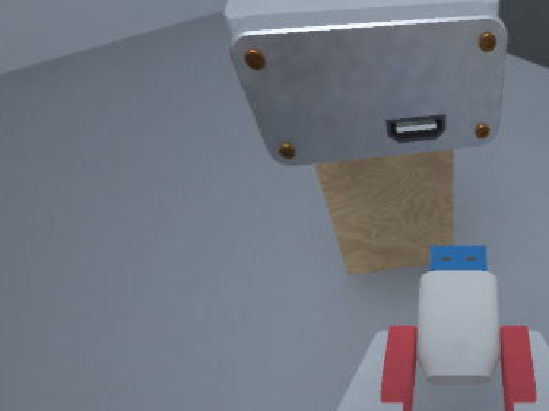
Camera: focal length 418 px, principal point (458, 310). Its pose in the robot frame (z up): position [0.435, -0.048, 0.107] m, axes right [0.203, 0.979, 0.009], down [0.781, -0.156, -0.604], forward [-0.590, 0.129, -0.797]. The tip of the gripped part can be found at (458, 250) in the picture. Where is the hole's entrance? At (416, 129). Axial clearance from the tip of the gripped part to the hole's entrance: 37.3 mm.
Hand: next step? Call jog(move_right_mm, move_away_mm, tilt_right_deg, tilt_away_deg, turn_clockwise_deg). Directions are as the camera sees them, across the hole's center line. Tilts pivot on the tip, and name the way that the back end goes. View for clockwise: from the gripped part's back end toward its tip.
jog(-1.9, -13.6, 13, -5, 1)

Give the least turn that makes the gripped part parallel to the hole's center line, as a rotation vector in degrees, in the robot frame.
[0, -7, 12]

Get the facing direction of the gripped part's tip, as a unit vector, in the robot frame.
[-0.97, 0.20, 0.13]

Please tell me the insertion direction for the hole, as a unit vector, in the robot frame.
[-1.00, 0.00, 0.00]

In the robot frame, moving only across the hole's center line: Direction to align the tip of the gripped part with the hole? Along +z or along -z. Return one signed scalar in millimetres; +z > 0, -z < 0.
+13.0

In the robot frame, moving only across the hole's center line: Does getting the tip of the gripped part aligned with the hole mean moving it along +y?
No

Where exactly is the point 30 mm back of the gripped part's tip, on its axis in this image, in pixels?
(458, 357)

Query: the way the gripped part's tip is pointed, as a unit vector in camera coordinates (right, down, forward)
[0.00, -0.87, 0.50]

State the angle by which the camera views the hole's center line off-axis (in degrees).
30 deg

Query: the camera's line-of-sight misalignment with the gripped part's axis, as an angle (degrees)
52 deg

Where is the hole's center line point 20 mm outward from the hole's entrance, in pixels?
(428, 170)

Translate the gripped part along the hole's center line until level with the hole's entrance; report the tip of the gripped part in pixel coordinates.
(434, 167)

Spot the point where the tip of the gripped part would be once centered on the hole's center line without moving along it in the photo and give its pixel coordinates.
(439, 213)

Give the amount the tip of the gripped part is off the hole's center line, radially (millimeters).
13.8 mm
